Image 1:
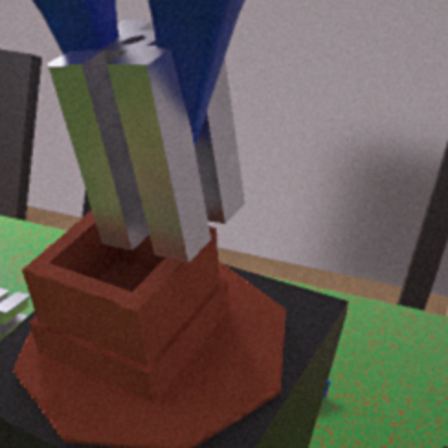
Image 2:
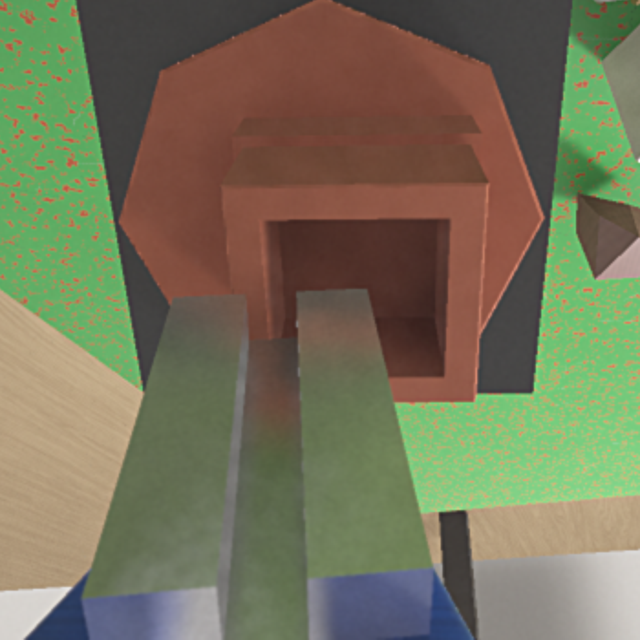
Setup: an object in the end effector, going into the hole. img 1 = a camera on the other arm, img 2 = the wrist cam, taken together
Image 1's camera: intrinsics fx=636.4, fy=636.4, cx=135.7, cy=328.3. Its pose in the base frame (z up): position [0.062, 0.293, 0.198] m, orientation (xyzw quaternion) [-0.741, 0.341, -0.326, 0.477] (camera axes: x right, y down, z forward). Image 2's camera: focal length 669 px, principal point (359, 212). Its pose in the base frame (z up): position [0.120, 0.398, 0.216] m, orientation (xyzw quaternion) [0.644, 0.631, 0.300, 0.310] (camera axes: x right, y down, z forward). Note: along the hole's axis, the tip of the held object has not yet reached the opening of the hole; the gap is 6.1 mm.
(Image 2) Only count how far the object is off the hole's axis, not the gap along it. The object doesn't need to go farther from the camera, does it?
No, it doesn't.
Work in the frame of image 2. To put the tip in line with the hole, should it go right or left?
Right
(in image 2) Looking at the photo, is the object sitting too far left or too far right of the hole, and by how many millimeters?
Too far left, 12 mm
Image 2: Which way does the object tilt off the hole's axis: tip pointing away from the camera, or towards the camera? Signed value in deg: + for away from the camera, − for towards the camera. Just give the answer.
1
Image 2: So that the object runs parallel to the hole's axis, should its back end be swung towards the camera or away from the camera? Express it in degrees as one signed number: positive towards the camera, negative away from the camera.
-1
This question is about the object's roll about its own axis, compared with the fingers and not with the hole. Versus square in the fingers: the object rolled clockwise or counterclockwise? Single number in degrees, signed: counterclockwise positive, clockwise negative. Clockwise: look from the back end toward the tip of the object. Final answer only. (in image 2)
-1
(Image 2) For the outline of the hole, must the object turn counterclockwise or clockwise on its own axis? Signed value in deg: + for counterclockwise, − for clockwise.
1
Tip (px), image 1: (173, 223)
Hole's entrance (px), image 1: (119, 247)
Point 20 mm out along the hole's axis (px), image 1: (109, 188)
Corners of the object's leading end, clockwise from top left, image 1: (102, 243), (160, 192), (245, 204), (188, 262)
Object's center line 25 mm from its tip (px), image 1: (155, 142)
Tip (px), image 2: (275, 372)
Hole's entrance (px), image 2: (356, 302)
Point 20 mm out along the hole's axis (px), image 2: (353, 375)
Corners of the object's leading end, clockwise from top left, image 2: (173, 297), (366, 288), (364, 439), (190, 451)
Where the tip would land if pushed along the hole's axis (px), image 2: (279, 351)
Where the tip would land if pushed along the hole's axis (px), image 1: (175, 241)
